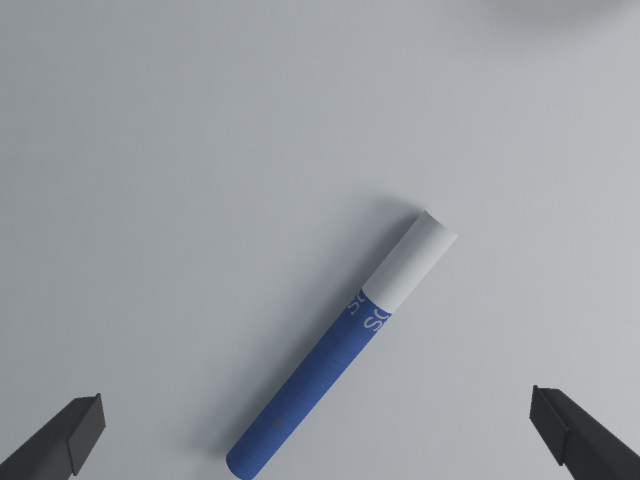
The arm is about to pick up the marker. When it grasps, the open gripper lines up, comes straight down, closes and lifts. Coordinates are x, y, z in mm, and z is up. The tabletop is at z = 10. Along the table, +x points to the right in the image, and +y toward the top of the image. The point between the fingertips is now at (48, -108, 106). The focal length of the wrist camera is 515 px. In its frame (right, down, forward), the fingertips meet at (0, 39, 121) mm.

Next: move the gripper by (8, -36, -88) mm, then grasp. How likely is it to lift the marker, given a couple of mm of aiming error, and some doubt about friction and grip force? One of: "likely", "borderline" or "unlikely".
borderline
